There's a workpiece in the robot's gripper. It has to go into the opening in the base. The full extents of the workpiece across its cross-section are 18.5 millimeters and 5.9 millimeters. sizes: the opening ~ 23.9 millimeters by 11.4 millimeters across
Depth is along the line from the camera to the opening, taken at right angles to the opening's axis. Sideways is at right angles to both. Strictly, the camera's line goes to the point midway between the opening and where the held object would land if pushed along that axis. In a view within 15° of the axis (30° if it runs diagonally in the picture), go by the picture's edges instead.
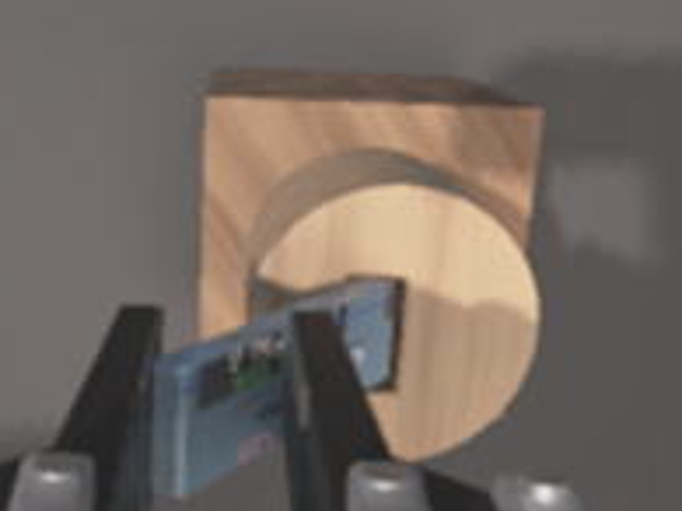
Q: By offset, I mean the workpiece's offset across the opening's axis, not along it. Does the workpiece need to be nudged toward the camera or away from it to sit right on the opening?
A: Away from it
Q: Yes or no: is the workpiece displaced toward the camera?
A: Yes
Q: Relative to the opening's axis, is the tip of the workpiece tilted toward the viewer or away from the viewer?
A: away
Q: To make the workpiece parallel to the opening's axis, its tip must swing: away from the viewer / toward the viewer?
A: toward
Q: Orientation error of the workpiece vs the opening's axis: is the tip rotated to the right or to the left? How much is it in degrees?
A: right, 28 degrees
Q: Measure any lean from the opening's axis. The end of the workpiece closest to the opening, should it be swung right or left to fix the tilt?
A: It should be swung left.
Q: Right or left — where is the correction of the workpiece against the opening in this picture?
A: Left
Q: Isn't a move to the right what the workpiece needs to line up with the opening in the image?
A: No
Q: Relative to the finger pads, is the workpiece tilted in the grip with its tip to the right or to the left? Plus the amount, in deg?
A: right, 33 degrees
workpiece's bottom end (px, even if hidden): [379, 325]
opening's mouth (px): [373, 336]
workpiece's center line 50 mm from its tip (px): [236, 396]
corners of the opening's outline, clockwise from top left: [348, 276], [407, 278], [396, 393], [339, 391]
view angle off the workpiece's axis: 28 degrees
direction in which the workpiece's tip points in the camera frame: [0.54, -0.21, 0.82]
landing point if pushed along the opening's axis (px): [375, 316]
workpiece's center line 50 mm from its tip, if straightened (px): [427, 441]
